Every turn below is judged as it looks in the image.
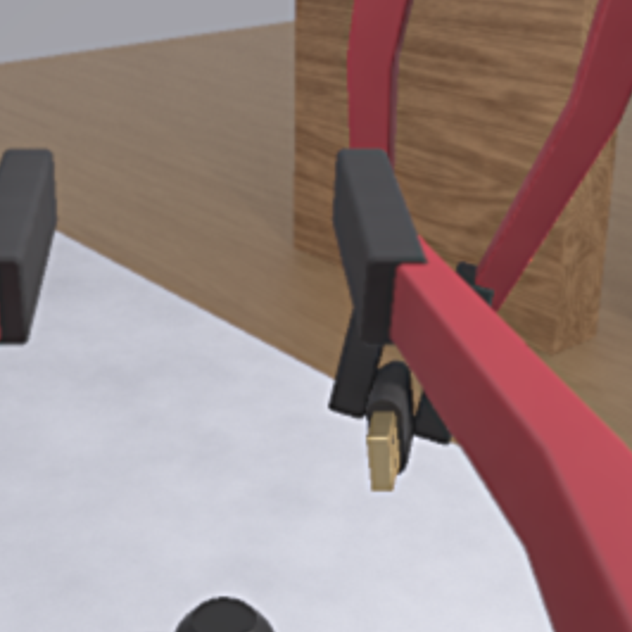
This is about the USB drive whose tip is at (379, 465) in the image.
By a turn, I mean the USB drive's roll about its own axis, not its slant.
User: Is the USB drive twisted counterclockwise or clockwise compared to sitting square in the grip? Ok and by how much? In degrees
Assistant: 19° counterclockwise
